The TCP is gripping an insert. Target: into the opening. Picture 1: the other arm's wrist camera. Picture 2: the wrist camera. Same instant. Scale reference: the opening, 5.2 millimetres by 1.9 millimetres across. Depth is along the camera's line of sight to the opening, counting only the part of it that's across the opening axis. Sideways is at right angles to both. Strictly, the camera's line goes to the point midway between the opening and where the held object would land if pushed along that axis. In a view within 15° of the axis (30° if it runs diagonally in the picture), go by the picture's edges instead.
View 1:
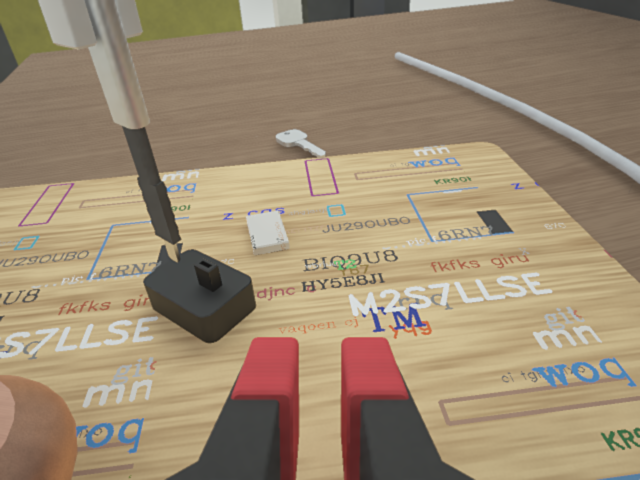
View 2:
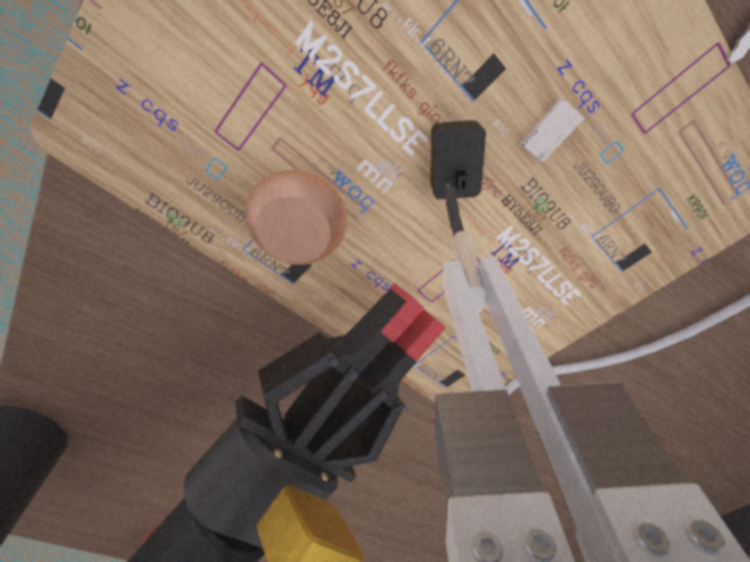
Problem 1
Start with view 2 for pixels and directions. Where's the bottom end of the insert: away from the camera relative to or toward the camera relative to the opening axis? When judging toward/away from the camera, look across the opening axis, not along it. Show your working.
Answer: View 2: tip at (447, 186), opening at (463, 184)
View 1: tip at (175, 260), opening at (205, 264)
Let g be the gap along the axis, d the offset away from view 2's camera, and s the offset to the right in view 2
s ≈ -7.5 mm
In view 2 it looks -2.9 mm out along the axis: 0.42 g + 0.91 d + 0.04 s = -2.9
In view 1 it looks 3.9 mm out along the axis: 0.8 g - 0.31 d + 0.51 s = 3.9
Solving: g = 7.3 mm, d = -6.2 mm
=> Toward

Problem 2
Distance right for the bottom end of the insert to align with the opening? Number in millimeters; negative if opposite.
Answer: +7.5

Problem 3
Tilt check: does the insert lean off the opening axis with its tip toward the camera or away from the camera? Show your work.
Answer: Tip at (447, 186)
50 mm back along its center line: (461, 243)
If it were straight, that would be at (467, 235)
The difference has a component of 4.1 px away from the camera
At about 2.21 px/mm, that's 4.1 / 2.21 = 1.9 mm
Its back end leans asin(1.9 / 50) = 2° that way, so its tip points toward the camera
=> Toward
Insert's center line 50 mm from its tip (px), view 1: (132, 123)
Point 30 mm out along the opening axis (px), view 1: (187, 191)
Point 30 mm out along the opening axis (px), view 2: (476, 209)
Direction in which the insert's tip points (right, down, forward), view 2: [0.03, -0.62, 0.78]
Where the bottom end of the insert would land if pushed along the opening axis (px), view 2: (444, 181)
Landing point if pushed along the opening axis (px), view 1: (180, 276)

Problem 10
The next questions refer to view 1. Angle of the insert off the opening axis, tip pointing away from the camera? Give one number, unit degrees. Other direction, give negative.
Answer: +4

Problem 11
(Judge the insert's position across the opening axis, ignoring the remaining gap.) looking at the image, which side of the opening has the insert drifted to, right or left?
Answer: left
